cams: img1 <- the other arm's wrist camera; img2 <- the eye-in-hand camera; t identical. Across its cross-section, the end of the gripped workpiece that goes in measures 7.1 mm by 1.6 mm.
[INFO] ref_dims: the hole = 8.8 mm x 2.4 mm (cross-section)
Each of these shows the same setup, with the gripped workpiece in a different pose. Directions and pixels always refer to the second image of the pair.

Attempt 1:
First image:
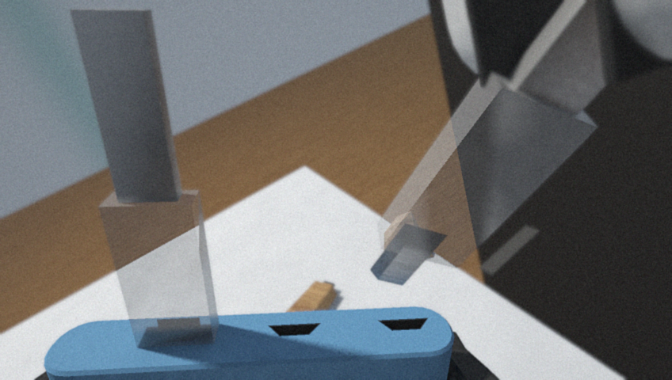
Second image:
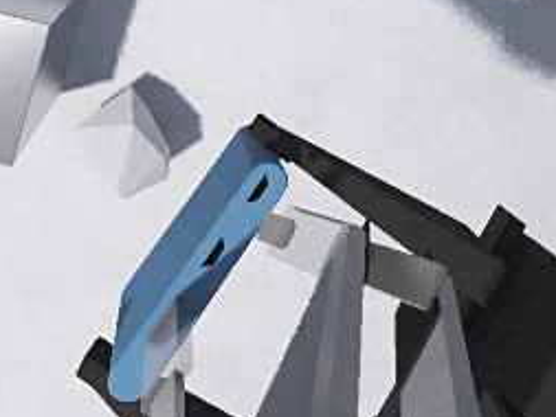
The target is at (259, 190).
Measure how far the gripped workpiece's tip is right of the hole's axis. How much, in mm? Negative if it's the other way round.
-2.0

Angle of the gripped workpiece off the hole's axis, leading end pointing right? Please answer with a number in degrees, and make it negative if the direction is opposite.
-27
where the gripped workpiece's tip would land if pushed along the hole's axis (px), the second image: (257, 207)

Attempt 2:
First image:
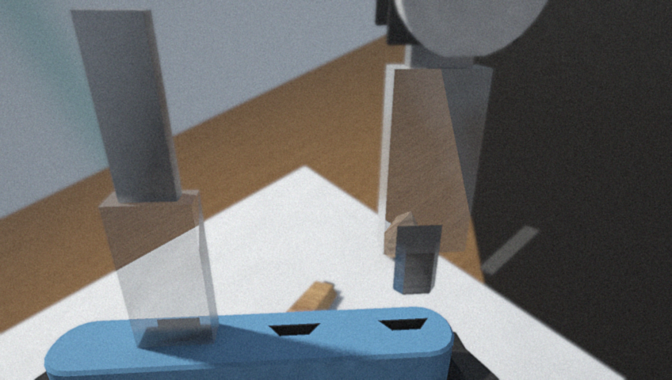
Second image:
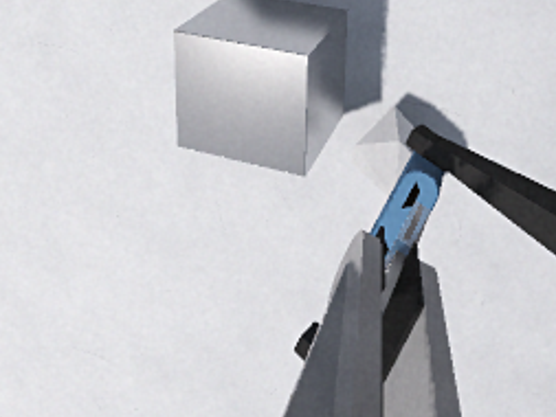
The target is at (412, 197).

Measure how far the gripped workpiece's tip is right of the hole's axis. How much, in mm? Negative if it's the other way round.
2.9

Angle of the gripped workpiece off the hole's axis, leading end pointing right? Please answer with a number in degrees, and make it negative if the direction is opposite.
3

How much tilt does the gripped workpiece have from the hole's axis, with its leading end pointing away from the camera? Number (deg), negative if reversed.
1
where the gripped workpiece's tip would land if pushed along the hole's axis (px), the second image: (421, 202)

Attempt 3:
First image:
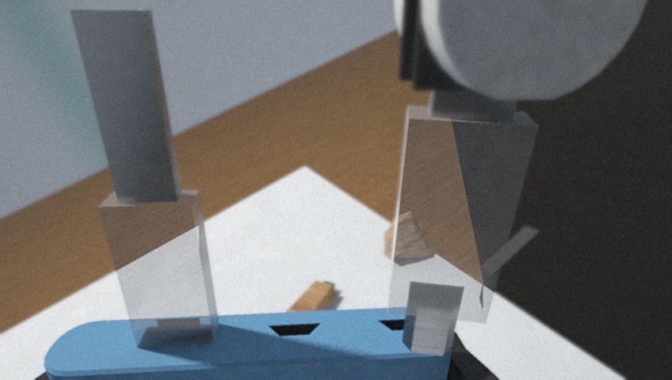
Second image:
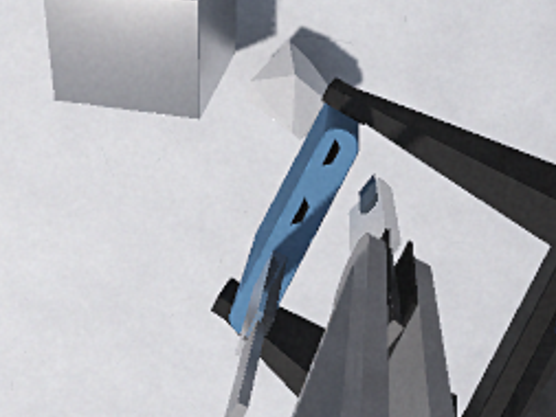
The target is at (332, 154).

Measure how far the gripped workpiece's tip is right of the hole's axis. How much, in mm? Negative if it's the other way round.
10.9

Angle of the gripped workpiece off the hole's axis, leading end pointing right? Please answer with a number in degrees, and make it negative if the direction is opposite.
-2

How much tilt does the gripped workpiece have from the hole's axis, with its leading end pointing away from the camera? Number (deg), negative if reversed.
-1
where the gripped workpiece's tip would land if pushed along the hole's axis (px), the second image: (368, 173)

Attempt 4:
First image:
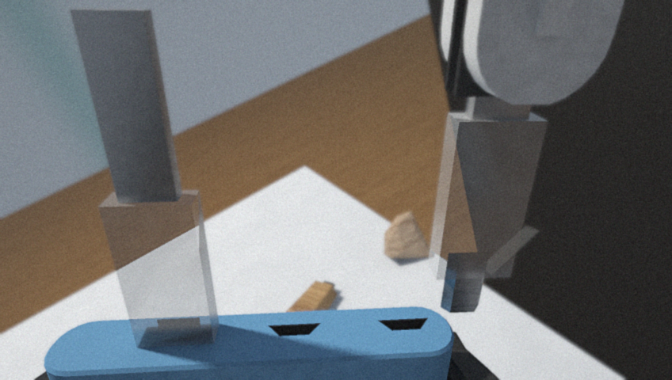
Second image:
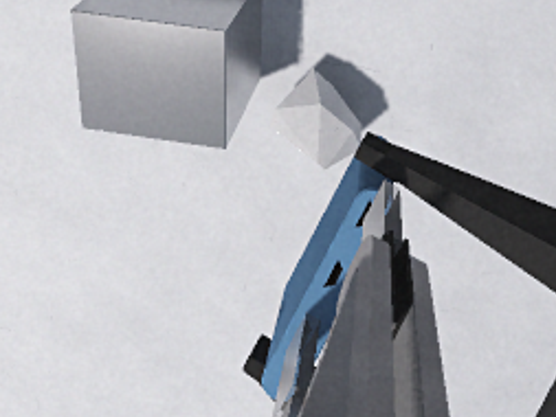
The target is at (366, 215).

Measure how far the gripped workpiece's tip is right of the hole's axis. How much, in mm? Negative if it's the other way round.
4.3

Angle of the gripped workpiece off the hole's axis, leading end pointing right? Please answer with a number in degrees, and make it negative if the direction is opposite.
0

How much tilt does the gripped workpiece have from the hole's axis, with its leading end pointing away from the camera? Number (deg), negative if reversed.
0
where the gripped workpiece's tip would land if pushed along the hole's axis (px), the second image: (381, 184)

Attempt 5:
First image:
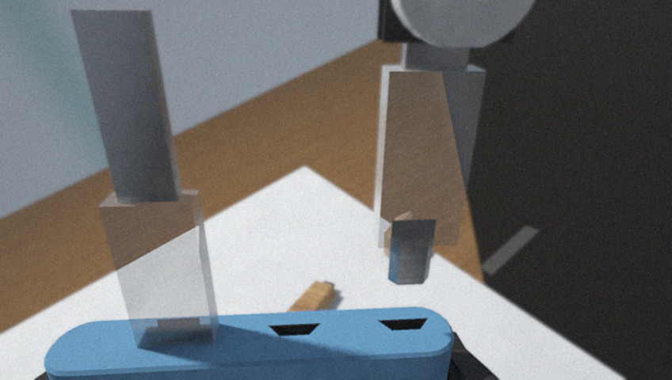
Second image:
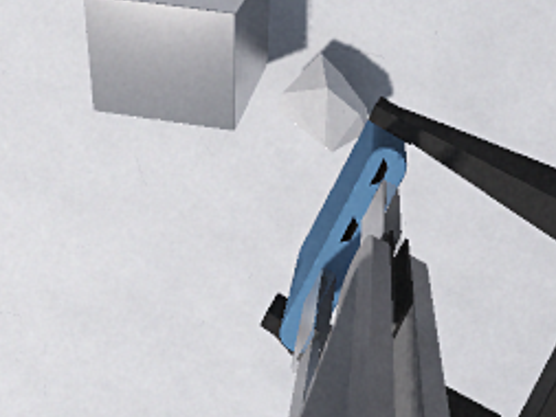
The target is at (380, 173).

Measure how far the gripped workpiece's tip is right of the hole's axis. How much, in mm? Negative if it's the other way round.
0.0

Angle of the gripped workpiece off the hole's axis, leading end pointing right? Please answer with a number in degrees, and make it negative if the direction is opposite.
0

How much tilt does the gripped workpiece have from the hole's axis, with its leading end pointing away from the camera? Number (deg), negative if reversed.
0
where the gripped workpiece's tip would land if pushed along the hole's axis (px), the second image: (380, 173)

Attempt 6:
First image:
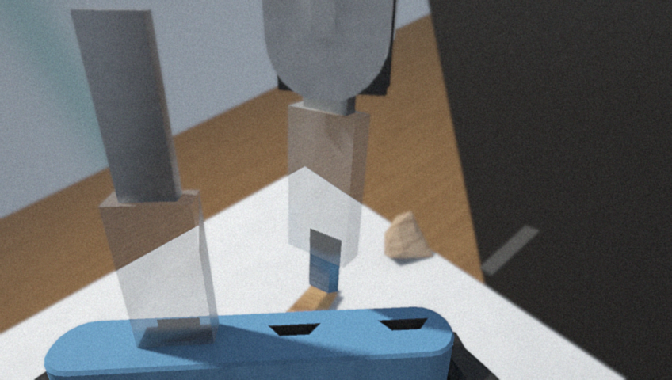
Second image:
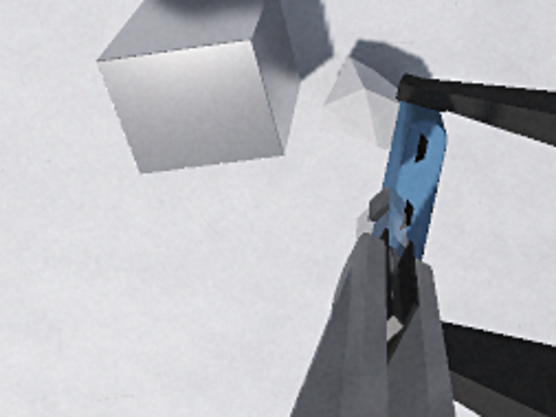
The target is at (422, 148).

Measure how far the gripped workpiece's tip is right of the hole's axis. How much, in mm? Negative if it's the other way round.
-12.9

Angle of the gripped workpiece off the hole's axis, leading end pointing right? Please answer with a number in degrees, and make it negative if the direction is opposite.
-1

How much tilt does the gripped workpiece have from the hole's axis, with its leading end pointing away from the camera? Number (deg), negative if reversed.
2
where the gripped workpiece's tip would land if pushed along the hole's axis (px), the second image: (380, 191)
